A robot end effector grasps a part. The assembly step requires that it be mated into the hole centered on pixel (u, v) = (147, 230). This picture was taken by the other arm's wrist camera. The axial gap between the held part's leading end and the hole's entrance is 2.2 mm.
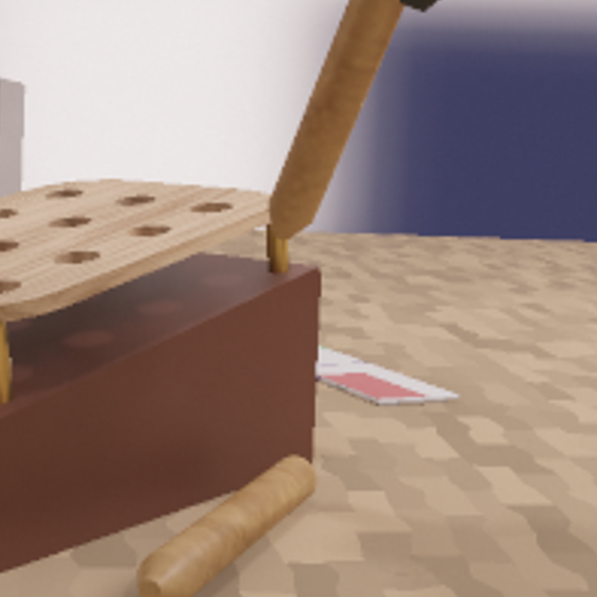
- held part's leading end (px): (281, 234)
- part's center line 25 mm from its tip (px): (324, 130)
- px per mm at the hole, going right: 4.7
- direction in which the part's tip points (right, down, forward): [-0.30, 0.79, 0.53]
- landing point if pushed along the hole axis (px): (282, 244)
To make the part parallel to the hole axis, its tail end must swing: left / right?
left
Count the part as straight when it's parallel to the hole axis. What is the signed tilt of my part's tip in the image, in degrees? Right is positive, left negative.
-20°
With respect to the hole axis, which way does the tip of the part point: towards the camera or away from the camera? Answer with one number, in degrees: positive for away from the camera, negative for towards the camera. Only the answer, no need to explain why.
+23
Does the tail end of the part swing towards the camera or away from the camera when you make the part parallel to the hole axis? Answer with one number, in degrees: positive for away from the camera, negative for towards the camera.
+23
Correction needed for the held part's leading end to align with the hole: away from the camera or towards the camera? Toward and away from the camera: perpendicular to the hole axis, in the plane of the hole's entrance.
away
